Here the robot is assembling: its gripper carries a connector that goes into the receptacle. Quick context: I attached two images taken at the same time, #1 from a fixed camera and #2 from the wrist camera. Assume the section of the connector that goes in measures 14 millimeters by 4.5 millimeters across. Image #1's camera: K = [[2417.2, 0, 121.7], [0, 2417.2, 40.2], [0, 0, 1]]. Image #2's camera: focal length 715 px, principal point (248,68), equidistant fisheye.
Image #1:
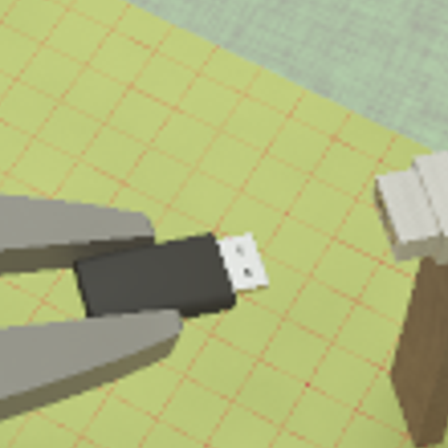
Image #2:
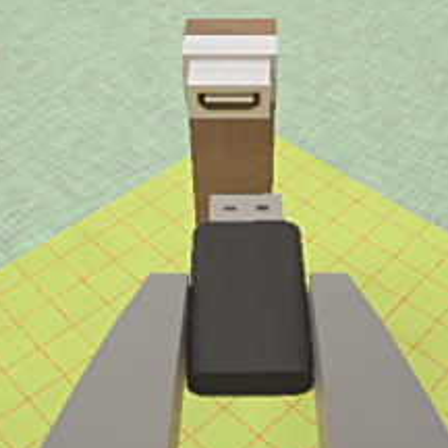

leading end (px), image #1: (259,263)
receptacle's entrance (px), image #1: (386,219)
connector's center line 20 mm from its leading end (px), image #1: (179,279)
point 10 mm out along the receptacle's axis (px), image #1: (346,227)
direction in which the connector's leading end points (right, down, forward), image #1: [0.96, -0.17, 0.22]
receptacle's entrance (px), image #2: (229,101)
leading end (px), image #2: (246,202)
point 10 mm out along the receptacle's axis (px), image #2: (228,127)
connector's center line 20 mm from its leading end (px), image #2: (247,276)
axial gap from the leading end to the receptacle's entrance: 33.0 mm
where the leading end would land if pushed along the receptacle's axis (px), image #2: (246,105)
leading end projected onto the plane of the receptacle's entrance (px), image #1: (390,236)
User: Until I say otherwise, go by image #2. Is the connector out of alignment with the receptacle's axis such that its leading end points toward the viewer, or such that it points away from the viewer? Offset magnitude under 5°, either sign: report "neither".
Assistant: neither
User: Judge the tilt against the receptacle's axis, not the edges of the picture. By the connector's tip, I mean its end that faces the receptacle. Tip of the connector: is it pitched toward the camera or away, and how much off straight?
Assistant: Away, 3°
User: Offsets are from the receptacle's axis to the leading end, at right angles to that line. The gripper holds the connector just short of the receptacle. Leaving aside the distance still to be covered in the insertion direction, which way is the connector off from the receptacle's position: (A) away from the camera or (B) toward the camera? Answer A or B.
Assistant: A
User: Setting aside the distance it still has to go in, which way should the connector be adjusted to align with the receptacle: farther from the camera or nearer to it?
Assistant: Nearer
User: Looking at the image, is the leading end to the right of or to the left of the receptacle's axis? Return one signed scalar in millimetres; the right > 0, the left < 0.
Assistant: 4.1
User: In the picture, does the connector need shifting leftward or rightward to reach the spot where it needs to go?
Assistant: It needs shifting leftward.
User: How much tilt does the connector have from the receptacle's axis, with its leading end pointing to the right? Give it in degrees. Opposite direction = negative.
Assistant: -1
